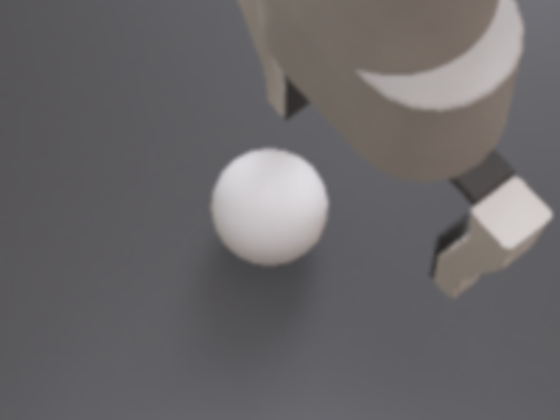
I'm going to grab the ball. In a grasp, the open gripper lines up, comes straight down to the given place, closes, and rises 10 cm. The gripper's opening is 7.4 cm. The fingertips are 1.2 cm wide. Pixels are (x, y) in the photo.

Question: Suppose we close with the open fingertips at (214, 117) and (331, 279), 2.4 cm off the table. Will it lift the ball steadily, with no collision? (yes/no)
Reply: yes
